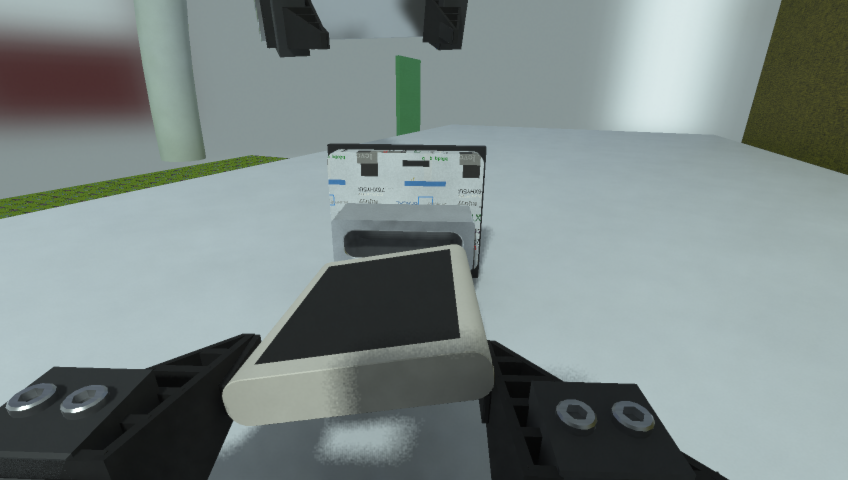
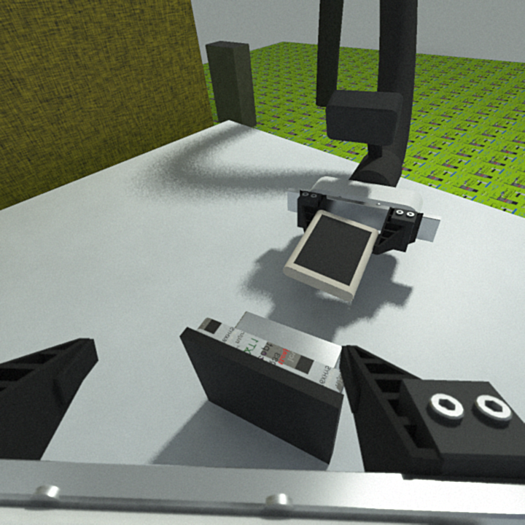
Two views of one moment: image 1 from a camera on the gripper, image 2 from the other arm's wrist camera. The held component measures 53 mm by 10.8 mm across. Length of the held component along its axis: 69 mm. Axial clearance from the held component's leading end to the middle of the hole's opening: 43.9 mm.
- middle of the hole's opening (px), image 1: (402, 245)
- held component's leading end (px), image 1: (393, 267)
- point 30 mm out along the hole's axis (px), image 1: (396, 272)
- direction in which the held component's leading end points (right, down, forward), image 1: [0.03, -0.27, 0.96]
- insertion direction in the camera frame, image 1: [0.03, -0.35, 0.94]
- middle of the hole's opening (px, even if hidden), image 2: (291, 339)
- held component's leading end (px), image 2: (316, 283)
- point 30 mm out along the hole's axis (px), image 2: (309, 305)
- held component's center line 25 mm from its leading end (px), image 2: (328, 259)
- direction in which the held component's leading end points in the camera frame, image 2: [-0.46, 0.68, -0.57]
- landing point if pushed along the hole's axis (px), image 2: (291, 331)
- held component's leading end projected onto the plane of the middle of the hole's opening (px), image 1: (402, 228)
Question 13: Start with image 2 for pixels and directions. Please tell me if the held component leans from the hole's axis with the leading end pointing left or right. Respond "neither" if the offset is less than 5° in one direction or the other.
neither
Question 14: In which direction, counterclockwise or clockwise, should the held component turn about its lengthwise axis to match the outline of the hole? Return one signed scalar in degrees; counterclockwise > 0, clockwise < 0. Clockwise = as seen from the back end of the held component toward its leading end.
-10.0
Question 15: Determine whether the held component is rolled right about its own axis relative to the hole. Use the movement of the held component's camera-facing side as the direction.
yes
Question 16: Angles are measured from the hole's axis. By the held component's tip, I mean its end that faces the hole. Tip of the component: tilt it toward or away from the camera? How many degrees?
Toward, 4.1°
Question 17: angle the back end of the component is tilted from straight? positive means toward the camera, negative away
+4.1°
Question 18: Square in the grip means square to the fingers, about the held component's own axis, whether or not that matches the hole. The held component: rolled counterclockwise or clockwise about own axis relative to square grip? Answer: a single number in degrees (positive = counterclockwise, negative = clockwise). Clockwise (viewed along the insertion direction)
10.0
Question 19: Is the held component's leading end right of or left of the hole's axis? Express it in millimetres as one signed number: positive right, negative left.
-2.5
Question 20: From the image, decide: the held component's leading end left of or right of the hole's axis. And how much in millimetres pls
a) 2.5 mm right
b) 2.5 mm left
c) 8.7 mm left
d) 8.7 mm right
b
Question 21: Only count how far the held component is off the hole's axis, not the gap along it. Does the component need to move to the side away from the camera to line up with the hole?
Yes
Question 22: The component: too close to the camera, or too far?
Too close
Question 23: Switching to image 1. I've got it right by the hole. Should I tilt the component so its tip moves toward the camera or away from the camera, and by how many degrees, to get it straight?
Tip toward the camera, 4.2°
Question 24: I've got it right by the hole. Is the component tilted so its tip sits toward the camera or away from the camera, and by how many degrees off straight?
Tip away from the camera, 4.2°
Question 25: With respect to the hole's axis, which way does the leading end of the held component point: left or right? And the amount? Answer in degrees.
0.9° right
